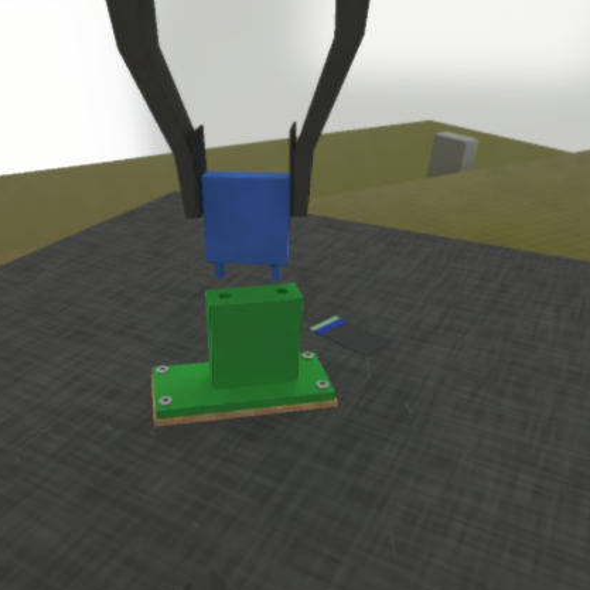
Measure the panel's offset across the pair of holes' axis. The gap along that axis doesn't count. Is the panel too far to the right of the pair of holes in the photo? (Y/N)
N
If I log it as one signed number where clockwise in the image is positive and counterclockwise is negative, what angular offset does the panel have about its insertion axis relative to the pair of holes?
18°
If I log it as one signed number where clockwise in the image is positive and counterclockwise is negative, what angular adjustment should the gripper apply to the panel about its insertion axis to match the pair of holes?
-18°
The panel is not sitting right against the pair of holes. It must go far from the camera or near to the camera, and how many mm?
Near to the camera, by 14.7 mm.
